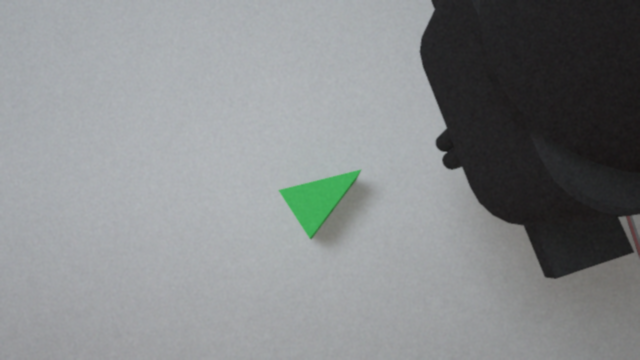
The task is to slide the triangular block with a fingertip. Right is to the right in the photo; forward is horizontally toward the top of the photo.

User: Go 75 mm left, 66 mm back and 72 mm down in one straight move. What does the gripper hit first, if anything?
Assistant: Nothing
